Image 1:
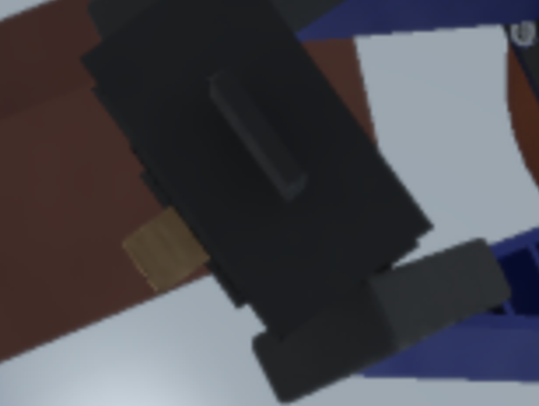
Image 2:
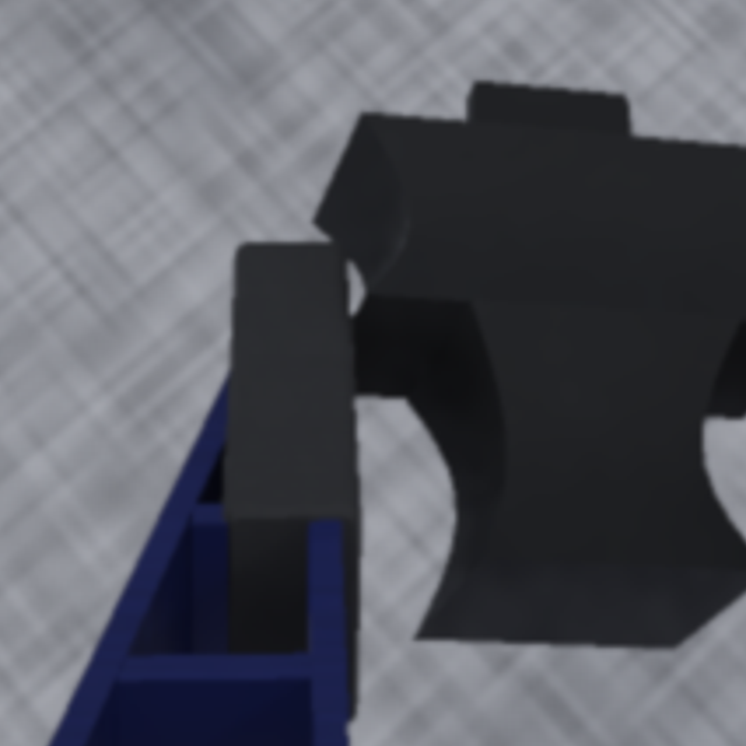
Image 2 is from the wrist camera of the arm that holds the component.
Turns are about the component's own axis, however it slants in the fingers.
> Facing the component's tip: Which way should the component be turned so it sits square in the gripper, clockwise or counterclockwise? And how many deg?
clockwise, 10°
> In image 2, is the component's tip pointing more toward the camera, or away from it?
away
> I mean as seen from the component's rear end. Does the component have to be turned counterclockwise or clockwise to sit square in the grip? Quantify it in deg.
counterclockwise, 10°
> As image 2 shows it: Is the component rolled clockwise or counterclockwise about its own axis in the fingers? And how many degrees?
clockwise, 10°
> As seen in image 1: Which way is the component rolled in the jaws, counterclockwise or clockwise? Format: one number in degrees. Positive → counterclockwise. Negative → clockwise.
+10
